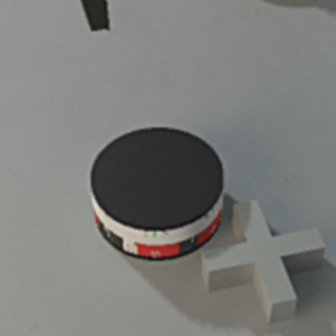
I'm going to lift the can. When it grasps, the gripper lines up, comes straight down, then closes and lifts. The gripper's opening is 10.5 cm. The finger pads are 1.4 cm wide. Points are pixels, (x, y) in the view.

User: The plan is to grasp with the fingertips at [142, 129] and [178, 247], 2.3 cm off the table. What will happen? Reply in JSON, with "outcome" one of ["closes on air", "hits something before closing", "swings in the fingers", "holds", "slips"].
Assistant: {"outcome": "holds"}
